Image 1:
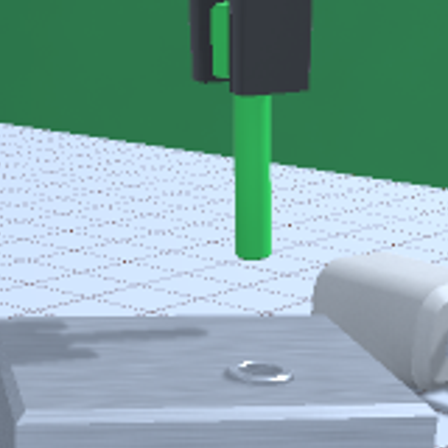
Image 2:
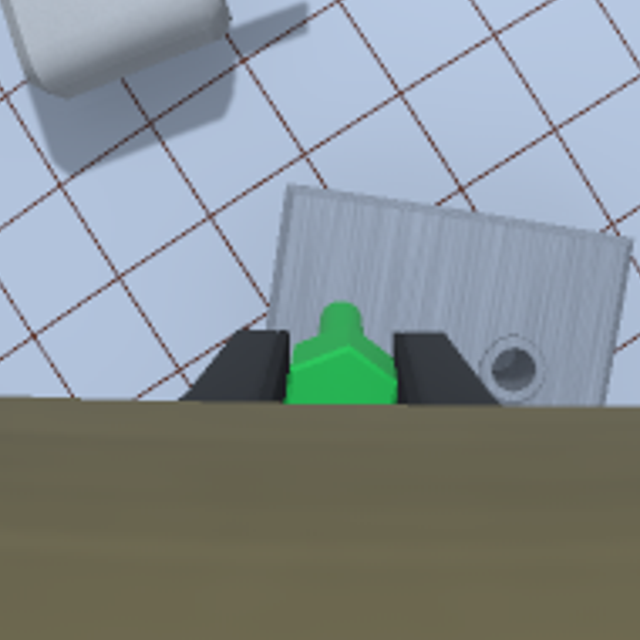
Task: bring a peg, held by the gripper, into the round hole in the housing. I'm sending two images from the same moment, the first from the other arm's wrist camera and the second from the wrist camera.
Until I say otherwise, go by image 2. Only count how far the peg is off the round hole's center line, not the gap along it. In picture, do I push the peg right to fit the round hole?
Yes

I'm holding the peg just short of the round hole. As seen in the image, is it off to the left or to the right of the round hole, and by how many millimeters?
To the left, 28 mm

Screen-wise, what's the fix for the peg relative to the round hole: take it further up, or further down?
Take it further down on the screen.

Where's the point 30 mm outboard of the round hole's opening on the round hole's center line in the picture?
(550, 410)

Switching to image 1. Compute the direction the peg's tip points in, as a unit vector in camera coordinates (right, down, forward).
[0.04, 0.90, 0.44]

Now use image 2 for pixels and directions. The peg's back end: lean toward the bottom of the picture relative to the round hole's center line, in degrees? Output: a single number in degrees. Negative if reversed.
+5

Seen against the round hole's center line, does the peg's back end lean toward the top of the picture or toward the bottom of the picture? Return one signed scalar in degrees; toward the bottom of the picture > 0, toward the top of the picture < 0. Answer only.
+5

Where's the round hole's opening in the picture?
(514, 370)

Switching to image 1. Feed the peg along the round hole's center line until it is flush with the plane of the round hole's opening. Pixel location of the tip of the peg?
(248, 322)

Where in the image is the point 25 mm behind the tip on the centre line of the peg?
(252, 112)

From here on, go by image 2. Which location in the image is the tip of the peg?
(341, 321)

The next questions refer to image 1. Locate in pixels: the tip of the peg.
(253, 256)

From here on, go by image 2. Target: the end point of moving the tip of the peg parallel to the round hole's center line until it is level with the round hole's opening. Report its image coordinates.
(341, 311)

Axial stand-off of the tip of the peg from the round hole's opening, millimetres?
12 mm

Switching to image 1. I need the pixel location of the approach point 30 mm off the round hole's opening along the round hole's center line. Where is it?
(273, 181)

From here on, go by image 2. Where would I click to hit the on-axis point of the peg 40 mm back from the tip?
(340, 400)

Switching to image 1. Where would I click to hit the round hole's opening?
(259, 368)
